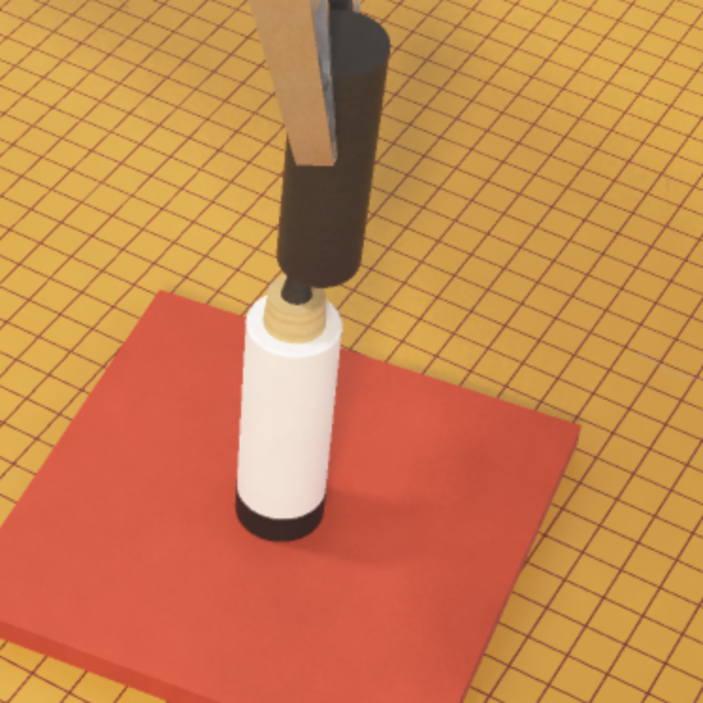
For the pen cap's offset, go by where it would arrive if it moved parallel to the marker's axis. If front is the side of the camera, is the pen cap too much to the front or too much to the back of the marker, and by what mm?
Too much to the back, 4 mm.

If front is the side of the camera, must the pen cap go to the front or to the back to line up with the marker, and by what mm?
To the front, 4 mm.

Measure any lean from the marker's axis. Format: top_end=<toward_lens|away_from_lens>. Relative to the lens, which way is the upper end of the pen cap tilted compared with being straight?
top_end=toward_lens

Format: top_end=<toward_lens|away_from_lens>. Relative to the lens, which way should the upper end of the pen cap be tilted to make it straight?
top_end=away_from_lens

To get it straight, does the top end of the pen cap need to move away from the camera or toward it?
Away

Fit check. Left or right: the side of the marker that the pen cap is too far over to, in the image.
Right

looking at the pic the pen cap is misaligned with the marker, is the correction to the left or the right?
to the left
